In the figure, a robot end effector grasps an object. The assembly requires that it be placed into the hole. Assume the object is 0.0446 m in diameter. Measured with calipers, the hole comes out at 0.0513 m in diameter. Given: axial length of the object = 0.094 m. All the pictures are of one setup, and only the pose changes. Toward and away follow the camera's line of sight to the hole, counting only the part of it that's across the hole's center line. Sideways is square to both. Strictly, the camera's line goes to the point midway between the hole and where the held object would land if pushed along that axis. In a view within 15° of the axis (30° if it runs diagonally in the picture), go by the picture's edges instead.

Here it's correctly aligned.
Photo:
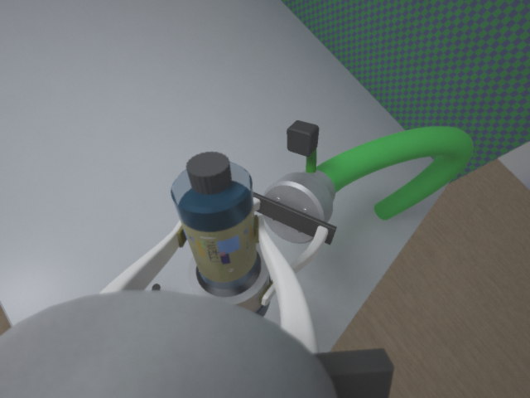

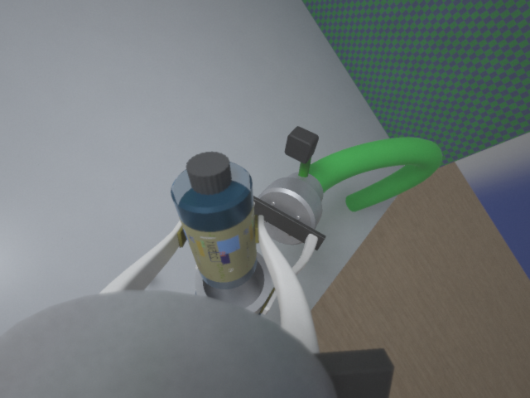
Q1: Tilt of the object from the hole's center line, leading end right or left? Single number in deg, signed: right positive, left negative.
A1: +9
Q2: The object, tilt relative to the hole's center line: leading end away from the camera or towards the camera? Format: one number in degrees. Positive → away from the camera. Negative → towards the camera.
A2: -7
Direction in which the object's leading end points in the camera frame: [0.01, 0.73, 0.69]

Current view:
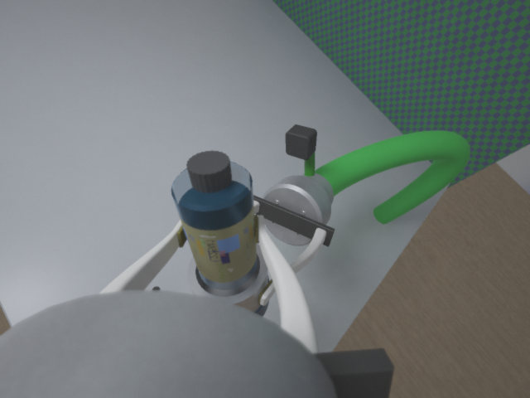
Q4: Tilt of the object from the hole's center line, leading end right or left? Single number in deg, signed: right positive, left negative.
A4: 0
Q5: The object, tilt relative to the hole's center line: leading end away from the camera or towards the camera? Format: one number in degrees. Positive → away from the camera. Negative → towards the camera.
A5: 0
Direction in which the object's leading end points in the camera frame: [0.01, 0.74, 0.67]

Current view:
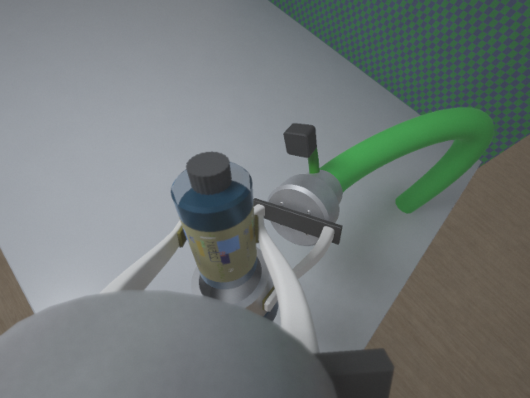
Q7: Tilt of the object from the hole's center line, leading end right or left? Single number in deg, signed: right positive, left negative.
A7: -7
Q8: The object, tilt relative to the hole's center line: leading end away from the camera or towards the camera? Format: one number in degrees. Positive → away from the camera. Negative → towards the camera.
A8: +5
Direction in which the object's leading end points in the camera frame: [0.01, 0.73, 0.69]

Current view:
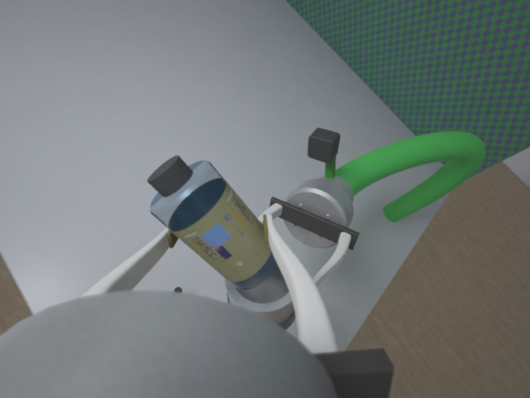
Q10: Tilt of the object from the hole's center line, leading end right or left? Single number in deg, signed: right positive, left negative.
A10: +31
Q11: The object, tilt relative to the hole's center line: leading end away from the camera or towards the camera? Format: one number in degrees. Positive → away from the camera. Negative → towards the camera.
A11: -10
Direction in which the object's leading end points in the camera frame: [0.53, 0.69, 0.50]

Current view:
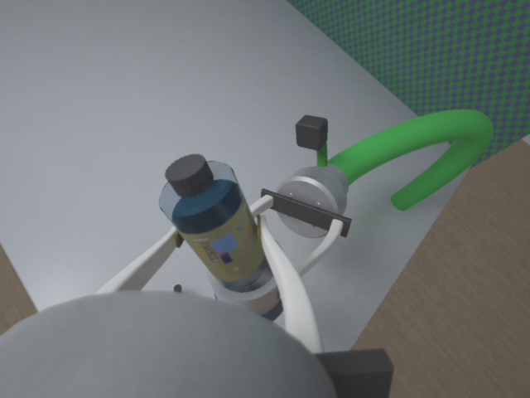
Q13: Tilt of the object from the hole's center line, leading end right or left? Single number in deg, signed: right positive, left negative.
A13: +8
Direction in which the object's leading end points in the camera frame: [0.24, 0.70, 0.67]

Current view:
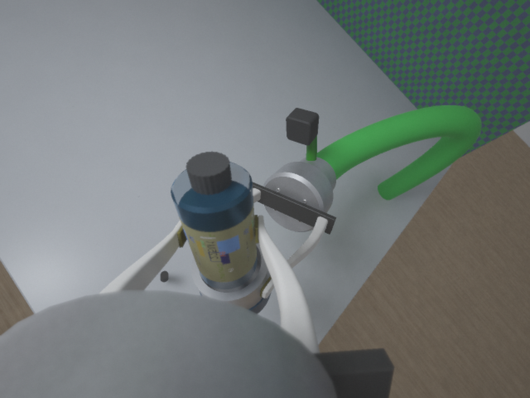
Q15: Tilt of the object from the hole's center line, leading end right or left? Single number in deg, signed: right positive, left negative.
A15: -4
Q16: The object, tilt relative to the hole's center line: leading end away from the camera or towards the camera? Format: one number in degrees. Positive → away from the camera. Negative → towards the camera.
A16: -5
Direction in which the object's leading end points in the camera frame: [0.01, 0.73, 0.69]

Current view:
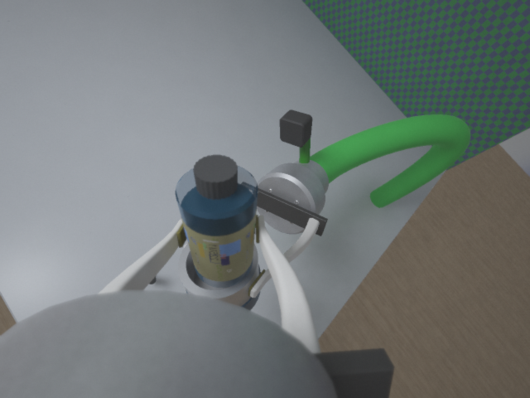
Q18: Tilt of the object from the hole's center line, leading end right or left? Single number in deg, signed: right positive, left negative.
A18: -5
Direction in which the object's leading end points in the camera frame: [-0.07, 0.69, 0.72]
